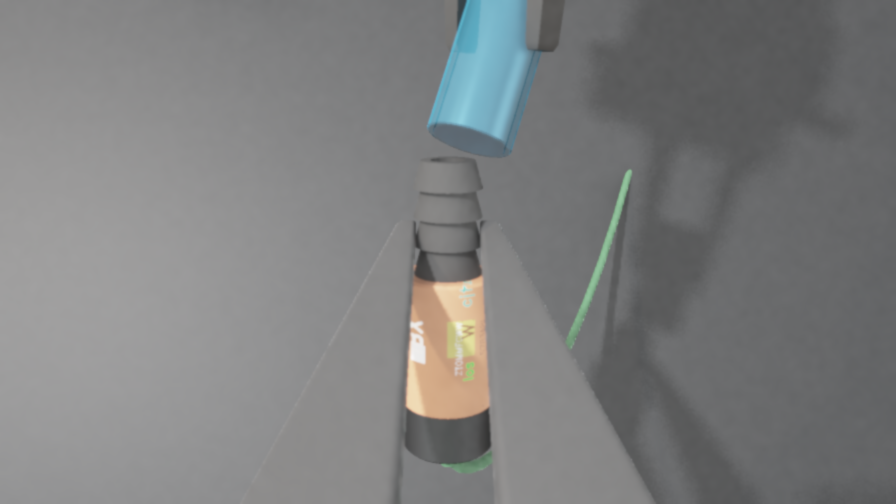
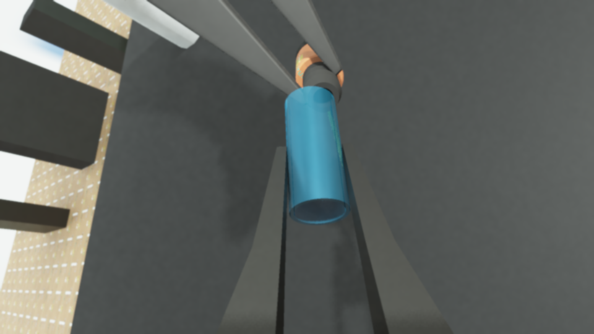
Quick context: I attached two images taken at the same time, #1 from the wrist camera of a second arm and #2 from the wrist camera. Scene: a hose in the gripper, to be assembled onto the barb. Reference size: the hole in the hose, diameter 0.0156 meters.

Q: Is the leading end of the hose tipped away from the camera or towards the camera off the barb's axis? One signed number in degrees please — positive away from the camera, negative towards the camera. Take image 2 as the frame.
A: -28

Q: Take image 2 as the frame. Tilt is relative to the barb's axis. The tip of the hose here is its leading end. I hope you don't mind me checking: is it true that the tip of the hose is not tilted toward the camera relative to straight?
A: No
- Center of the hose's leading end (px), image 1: (468, 141)
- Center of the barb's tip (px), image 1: (447, 159)
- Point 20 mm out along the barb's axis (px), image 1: (447, 63)
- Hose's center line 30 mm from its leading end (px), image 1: (509, 10)
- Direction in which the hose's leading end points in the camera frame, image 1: [-0.29, 0.95, -0.12]
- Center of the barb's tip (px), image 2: (323, 97)
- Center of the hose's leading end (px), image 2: (309, 103)
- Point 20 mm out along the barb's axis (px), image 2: (327, 117)
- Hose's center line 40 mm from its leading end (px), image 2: (318, 200)
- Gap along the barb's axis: 4 mm
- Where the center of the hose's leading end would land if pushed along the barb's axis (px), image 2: (309, 100)
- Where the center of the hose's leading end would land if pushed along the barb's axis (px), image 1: (468, 161)

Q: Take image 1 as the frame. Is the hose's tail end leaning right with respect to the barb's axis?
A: Yes

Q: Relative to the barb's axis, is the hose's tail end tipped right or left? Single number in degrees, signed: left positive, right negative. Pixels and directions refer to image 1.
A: -17
